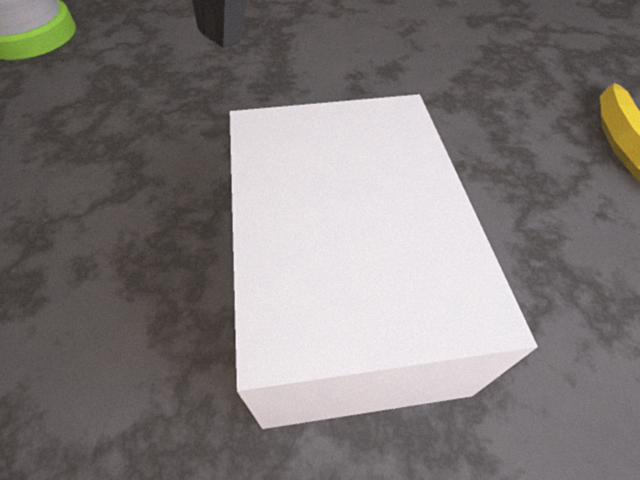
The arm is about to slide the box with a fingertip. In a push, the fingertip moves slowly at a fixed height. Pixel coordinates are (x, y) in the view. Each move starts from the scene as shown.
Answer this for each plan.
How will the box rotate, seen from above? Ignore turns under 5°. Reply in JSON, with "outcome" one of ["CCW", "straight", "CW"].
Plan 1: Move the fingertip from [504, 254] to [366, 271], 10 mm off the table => {"outcome": "straight"}
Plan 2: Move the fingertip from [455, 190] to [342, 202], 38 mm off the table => {"outcome": "CCW"}
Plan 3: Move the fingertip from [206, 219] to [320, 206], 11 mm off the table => {"outcome": "CW"}
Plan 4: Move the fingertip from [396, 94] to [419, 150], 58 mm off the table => {"outcome": "CW"}
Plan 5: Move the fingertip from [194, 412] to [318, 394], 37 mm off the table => {"outcome": "CCW"}
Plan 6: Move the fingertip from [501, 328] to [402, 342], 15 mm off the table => {"outcome": "CW"}
